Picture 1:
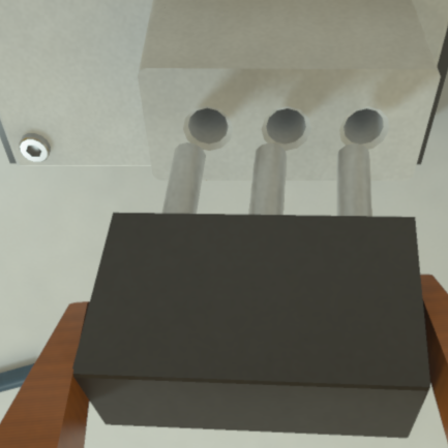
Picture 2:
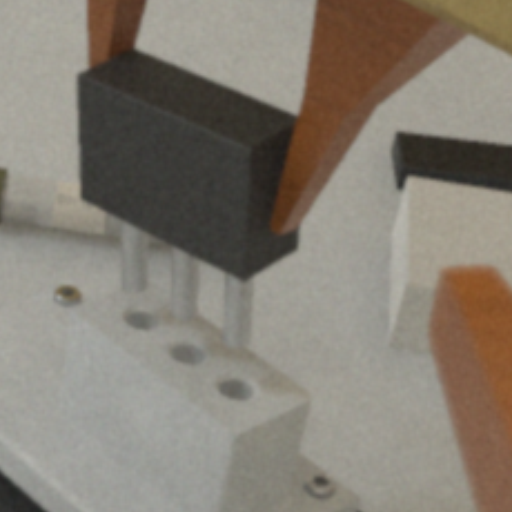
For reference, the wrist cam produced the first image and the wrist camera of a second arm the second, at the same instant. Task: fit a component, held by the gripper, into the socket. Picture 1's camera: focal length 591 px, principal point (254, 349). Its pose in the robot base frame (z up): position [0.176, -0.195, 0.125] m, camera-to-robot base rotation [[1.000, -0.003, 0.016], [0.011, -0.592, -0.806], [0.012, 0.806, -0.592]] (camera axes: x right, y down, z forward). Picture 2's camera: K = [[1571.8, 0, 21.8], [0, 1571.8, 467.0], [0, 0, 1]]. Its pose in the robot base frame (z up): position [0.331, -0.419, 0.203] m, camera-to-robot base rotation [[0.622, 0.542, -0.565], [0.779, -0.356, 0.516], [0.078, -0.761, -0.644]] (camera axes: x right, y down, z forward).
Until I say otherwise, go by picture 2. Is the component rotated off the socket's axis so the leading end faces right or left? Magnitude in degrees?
7° right
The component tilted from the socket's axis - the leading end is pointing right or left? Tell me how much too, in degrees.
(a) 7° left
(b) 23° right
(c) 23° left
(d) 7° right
d
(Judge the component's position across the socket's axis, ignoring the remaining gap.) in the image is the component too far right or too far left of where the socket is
too far left
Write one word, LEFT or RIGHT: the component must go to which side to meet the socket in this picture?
RIGHT
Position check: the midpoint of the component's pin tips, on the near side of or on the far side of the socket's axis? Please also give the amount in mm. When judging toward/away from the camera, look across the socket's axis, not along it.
2 mm to the far side
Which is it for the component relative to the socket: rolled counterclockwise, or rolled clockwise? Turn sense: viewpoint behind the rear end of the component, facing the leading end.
Counterclockwise
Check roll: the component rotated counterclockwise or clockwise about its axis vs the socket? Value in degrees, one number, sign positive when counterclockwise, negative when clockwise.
4
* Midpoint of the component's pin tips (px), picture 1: (270, 156)
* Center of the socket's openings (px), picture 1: (286, 129)
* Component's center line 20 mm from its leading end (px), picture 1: (261, 262)
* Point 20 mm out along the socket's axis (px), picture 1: (292, 216)
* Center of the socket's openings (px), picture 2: (188, 351)
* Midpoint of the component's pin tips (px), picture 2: (184, 312)
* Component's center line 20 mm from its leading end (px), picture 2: (186, 211)
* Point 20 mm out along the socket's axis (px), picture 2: (206, 254)
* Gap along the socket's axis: 7 mm
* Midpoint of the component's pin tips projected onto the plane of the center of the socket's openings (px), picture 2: (178, 344)
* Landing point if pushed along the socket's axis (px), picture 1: (269, 129)
